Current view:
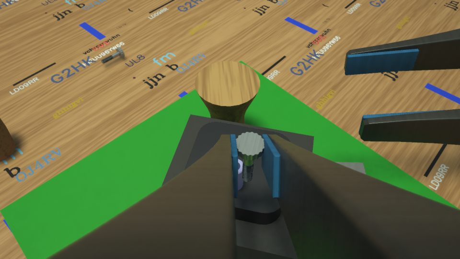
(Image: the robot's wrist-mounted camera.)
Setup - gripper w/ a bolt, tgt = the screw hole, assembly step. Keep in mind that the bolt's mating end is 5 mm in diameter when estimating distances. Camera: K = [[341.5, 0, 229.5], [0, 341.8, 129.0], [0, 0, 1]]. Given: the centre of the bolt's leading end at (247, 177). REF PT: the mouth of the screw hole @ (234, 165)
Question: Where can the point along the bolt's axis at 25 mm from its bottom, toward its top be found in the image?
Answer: (249, 145)
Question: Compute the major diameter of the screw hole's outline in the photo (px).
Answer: 11 px
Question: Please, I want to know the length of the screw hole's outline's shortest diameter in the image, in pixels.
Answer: 9 px
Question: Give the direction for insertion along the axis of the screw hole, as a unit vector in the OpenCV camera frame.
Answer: [0.00, 0.63, 0.78]
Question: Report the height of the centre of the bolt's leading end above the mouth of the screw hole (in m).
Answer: 0.0092 m
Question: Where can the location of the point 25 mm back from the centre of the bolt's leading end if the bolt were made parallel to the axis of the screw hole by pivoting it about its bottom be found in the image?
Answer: (249, 145)
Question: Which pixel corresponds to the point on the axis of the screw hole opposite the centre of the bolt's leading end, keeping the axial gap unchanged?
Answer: (234, 155)
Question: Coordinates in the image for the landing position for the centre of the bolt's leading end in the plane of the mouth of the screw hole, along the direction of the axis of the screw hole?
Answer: (246, 187)
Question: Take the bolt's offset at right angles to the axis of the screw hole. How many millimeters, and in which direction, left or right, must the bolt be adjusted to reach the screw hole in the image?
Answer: 6.3 mm, left
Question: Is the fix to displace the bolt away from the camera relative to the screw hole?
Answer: Yes
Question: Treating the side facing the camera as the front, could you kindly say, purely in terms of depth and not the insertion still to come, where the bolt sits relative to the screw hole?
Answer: In front of it
